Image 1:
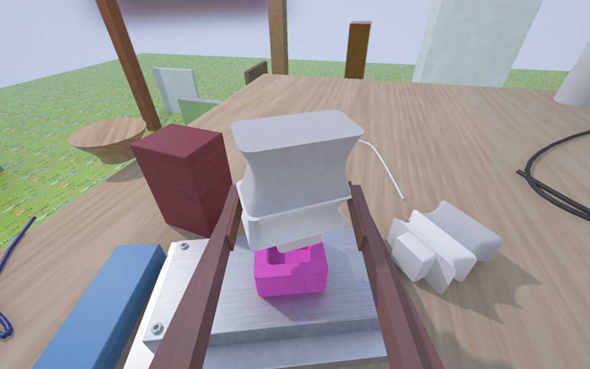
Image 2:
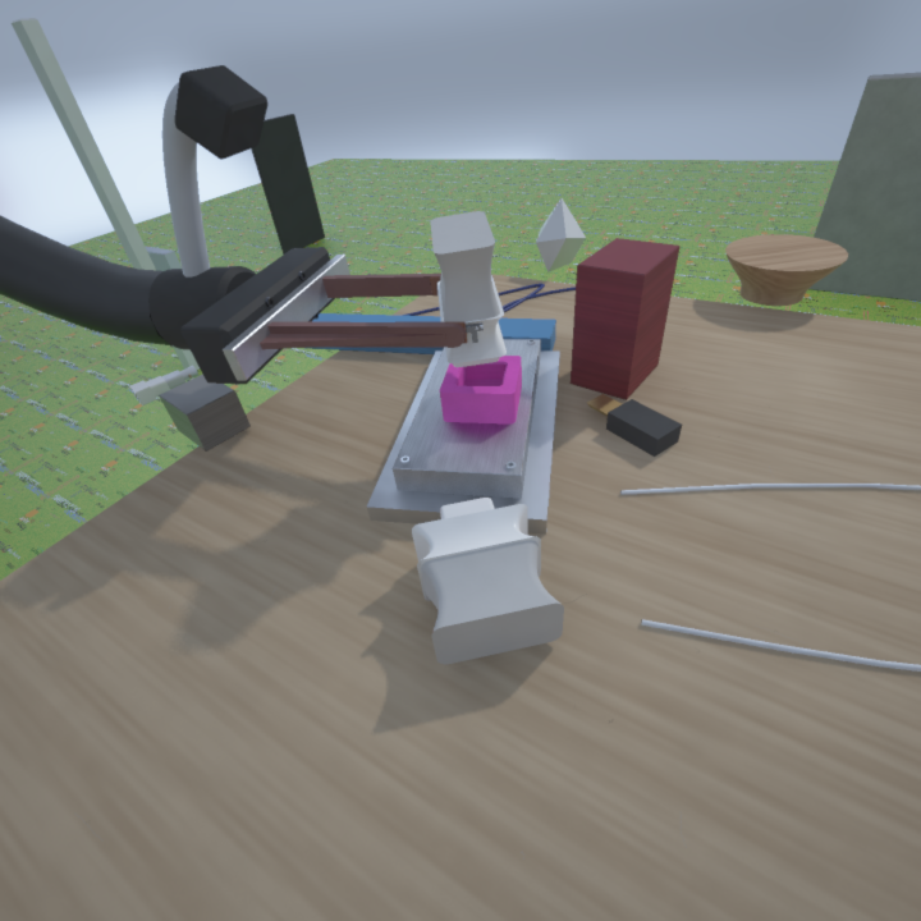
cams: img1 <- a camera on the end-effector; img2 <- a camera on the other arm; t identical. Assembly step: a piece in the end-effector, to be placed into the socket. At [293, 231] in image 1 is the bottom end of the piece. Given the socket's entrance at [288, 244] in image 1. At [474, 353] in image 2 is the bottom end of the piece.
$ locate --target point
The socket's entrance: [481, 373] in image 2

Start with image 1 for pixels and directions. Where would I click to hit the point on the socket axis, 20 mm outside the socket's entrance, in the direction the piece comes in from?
[287, 220]
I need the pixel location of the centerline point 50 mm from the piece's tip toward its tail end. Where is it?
[296, 151]
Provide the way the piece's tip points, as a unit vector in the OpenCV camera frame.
[-0.02, 0.78, 0.62]
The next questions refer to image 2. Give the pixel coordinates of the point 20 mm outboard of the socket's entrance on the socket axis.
[479, 339]
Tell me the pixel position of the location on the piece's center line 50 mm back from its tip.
[463, 255]
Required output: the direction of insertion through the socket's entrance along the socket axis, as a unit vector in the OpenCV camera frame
[0.10, 0.76, 0.65]
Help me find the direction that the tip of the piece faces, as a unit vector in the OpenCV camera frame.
[0.13, 0.73, 0.67]
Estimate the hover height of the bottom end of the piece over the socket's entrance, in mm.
13.4 mm
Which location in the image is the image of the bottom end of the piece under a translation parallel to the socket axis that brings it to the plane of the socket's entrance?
[476, 376]
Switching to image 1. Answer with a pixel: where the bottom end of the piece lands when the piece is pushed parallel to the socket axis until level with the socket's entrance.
[294, 247]
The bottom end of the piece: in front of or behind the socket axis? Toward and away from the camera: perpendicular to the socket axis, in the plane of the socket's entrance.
in front
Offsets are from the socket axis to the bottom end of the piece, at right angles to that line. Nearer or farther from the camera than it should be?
nearer
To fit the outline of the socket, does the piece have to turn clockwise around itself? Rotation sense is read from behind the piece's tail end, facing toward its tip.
yes
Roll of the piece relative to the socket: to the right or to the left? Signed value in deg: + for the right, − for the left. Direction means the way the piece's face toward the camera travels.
15
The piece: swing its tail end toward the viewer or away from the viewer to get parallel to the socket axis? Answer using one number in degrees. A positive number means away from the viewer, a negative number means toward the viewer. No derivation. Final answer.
1
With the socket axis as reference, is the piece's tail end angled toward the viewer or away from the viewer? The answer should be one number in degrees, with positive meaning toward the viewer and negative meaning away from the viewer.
1
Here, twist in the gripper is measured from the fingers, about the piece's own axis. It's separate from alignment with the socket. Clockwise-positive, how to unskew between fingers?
+20°
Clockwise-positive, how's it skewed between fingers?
-20°
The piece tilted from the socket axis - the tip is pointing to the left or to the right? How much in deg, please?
left, 2 deg
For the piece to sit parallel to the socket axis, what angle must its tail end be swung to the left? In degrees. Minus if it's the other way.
2
